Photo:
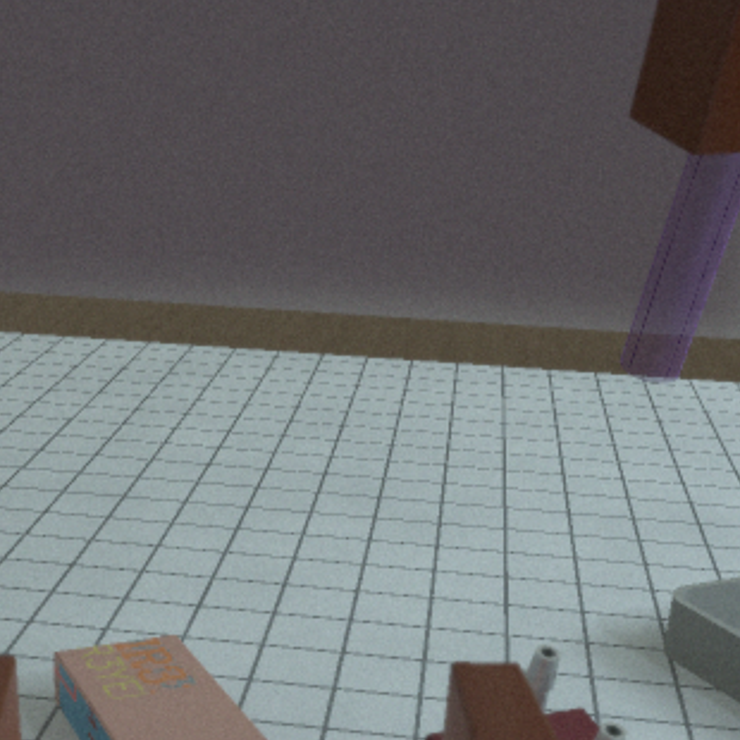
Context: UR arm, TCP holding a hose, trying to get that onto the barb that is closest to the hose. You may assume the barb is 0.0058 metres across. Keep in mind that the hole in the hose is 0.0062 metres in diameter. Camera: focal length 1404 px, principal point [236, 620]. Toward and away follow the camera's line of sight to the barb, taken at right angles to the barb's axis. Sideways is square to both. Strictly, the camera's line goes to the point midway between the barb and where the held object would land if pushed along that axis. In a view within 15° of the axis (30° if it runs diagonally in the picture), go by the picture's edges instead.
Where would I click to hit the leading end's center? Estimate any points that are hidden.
[648, 369]

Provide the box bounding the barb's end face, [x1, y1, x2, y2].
[535, 644, 560, 660]

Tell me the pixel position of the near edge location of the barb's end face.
[545, 659]

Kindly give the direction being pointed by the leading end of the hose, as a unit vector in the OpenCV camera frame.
[-0.13, 0.77, 0.62]

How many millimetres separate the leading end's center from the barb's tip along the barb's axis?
58 mm

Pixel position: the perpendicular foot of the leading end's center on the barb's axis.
[636, 369]

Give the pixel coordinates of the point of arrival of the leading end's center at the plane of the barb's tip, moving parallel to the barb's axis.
[558, 652]

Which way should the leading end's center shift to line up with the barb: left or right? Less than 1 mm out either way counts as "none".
left

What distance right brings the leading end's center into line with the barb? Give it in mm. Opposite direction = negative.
-2

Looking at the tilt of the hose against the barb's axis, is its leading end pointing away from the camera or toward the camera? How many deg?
away, 2°

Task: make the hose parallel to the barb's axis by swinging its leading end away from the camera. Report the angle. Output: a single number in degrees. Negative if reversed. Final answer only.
-2
